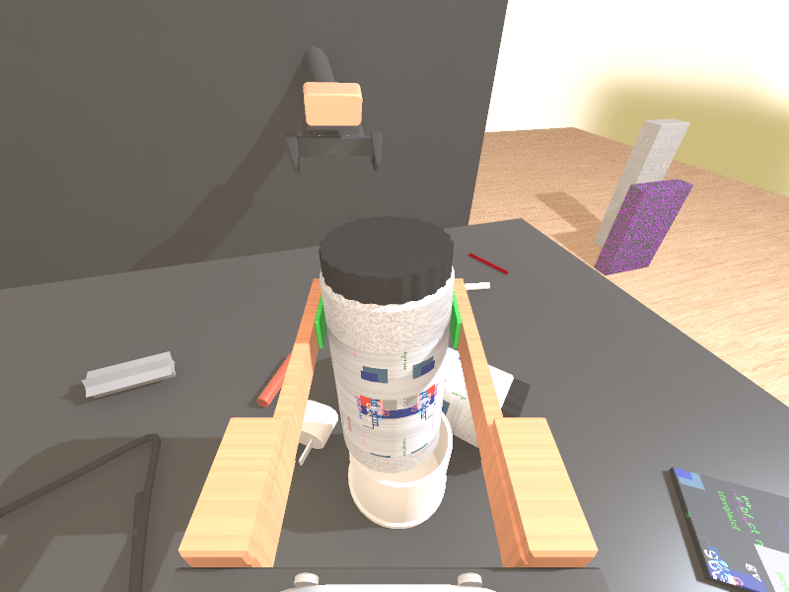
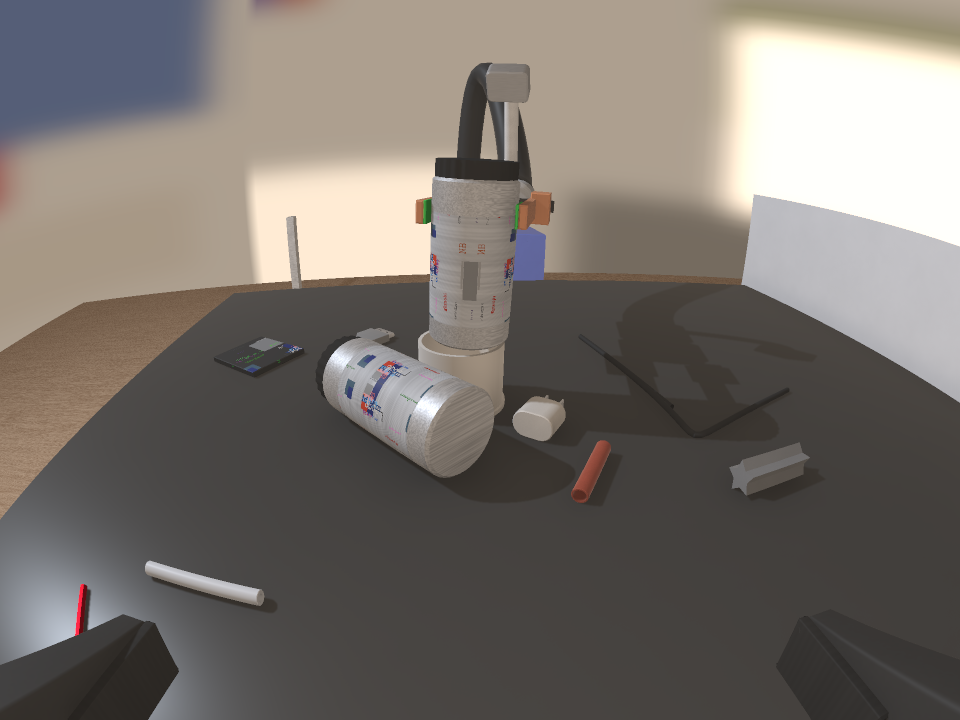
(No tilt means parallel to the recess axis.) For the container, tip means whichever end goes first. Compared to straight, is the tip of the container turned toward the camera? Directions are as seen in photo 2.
No
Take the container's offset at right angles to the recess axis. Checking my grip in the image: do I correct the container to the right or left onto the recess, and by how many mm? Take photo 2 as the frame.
Left, 5.5 mm
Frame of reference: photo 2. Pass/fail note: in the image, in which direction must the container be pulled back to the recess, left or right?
Left
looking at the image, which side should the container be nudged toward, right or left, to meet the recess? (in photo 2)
left
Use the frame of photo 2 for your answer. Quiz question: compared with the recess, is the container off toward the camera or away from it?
Toward it
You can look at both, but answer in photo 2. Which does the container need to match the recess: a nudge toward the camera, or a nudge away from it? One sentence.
It needs a nudge away from the camera.
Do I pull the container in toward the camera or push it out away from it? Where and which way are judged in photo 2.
Push it out away from the camera, 1.6 mm.
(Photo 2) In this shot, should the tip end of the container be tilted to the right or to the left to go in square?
It should be tilted to the right.
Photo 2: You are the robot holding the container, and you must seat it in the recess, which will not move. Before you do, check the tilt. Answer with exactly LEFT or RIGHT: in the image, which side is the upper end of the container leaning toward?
RIGHT
